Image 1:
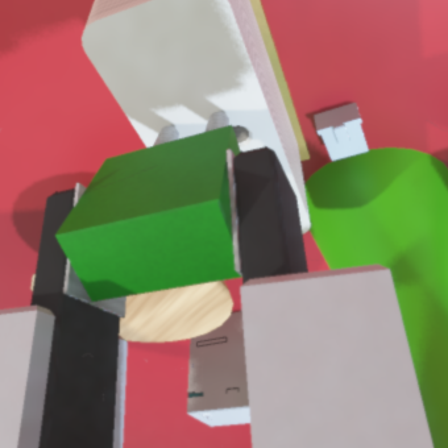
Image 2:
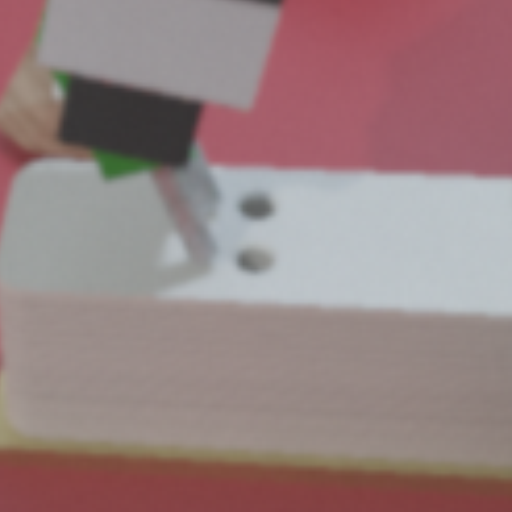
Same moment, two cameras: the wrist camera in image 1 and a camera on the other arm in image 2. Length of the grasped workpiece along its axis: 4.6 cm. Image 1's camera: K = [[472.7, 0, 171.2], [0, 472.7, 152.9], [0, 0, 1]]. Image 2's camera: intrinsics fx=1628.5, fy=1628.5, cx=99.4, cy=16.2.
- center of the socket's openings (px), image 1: [212, 142]
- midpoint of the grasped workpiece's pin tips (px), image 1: [193, 128]
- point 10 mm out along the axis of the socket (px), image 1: [211, 174]
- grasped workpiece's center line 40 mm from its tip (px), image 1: [157, 233]
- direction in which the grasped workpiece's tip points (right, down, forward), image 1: [0.18, -0.44, 0.88]
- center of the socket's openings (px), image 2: [255, 230]
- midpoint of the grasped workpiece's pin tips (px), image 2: [206, 227]
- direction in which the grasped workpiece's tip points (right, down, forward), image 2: [0.38, 0.81, 0.45]
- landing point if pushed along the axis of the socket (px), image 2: [206, 236]
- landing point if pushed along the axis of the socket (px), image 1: [193, 123]
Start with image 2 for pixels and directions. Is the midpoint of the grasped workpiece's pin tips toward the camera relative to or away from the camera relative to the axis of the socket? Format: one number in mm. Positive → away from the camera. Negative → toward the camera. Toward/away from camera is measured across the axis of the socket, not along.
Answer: -2
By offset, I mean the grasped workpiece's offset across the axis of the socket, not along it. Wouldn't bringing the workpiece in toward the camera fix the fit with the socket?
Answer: No
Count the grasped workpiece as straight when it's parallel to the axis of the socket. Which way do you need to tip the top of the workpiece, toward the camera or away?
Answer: toward
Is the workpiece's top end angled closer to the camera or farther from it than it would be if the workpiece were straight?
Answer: It's angled farther from the camera.
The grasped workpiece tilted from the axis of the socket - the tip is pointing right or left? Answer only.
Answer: right
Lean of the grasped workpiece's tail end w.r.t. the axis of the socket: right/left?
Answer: left
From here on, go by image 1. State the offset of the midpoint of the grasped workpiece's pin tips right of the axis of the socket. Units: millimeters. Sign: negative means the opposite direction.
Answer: -4
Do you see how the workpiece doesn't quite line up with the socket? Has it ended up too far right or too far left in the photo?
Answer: It's ended up too far left.
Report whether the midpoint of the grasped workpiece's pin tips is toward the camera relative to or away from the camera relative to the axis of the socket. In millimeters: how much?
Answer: toward, 6 mm
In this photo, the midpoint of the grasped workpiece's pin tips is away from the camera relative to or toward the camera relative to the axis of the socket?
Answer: toward
